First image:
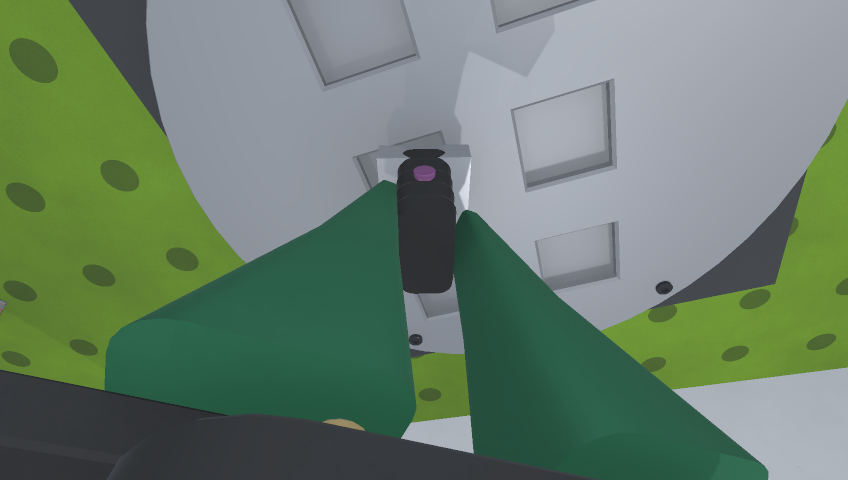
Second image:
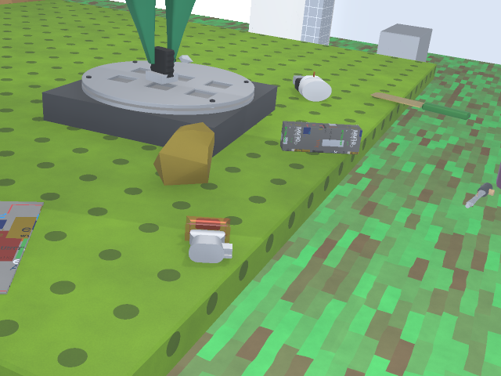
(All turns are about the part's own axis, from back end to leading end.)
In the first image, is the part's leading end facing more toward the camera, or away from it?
away

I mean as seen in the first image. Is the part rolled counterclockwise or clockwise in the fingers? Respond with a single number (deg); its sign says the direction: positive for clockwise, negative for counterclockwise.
-24

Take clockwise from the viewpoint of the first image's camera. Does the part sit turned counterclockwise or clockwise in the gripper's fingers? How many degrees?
24° counterclockwise

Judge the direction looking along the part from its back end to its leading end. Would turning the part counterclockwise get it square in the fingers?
no
